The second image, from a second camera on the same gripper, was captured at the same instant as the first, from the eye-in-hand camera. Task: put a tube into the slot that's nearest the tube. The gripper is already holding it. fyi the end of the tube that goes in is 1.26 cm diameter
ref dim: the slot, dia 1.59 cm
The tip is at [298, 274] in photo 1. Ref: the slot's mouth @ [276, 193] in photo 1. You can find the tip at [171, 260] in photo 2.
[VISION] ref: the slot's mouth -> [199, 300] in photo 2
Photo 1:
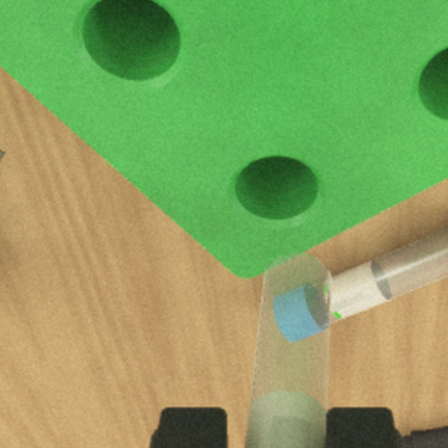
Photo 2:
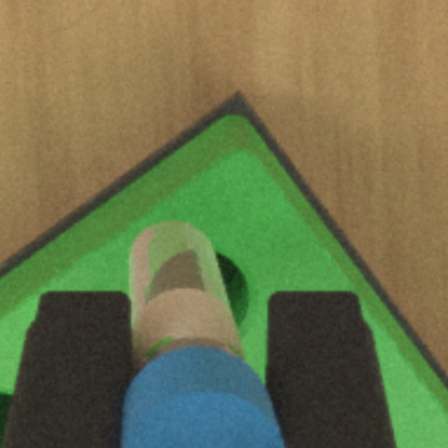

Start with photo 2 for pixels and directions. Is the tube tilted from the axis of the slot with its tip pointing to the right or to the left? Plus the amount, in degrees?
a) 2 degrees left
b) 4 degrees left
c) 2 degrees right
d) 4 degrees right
b
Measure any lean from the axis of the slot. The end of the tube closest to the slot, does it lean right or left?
It leans left.
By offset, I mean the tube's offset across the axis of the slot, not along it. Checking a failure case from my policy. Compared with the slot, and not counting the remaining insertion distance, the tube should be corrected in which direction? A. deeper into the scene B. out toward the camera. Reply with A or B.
A
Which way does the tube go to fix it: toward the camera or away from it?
Away from the camera, 9.6 mm.
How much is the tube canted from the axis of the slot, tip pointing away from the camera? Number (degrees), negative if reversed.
-1
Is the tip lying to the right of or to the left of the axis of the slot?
Left
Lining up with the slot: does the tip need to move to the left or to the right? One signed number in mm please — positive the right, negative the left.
4.4
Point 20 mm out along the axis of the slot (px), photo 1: [276, 270]
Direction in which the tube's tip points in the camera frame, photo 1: [0.07, -0.70, 0.71]
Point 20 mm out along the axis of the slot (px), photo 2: [199, 344]
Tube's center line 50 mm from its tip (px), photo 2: [194, 403]
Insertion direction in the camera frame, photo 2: [0.00, -0.14, 0.99]
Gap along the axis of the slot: 11.8 mm
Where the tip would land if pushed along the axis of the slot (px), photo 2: [173, 239]
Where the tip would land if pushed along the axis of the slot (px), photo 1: [296, 231]
